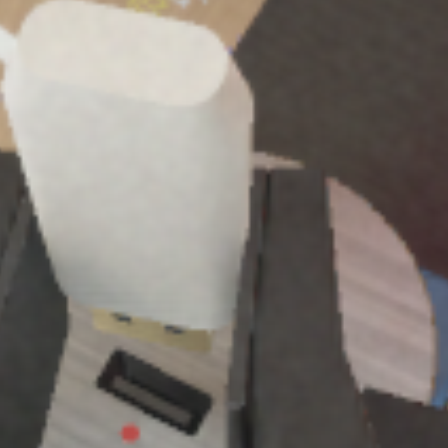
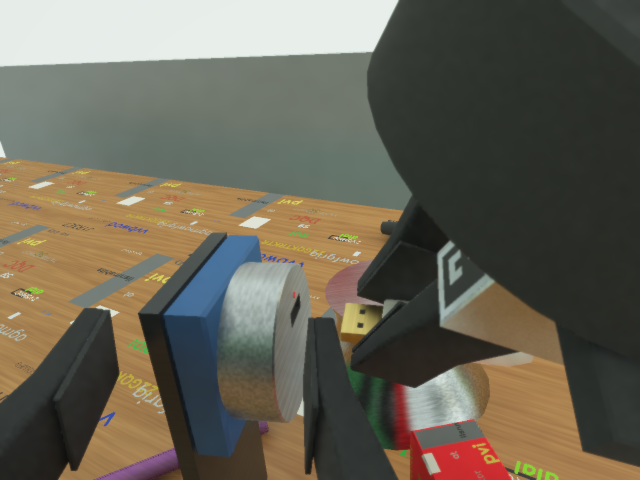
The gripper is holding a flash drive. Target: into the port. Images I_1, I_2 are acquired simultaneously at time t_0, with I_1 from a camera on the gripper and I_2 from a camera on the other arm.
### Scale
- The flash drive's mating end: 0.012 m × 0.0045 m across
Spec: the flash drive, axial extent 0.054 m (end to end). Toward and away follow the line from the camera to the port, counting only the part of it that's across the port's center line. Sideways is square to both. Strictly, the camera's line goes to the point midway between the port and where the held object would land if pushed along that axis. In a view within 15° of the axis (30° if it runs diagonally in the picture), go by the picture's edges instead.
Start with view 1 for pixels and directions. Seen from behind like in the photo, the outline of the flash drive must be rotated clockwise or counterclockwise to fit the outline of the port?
clockwise

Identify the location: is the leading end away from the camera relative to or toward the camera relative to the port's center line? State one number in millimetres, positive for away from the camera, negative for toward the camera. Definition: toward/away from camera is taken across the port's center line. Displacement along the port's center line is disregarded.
2.7

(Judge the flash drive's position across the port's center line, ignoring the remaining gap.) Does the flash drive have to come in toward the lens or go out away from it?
in

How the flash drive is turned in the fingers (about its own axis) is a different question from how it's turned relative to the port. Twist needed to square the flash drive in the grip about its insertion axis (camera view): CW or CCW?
CCW

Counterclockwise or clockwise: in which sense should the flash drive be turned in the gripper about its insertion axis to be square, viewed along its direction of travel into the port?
Counterclockwise

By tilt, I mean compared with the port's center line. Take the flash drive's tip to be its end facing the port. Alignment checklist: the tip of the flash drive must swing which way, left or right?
right

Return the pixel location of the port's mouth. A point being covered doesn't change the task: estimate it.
[154, 392]

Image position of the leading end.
[156, 322]

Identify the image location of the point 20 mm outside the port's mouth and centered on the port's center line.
[134, 338]

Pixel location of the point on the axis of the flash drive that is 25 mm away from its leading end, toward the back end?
[142, 224]

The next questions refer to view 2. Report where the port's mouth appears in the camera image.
[295, 309]

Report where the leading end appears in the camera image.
[343, 321]

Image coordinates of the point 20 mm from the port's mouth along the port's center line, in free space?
[359, 312]

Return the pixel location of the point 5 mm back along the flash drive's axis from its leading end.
[359, 323]

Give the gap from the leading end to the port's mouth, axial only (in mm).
14.7

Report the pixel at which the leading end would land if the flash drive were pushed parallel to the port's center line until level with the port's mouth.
[296, 319]

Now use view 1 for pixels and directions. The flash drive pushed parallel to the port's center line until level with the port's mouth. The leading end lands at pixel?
[168, 363]
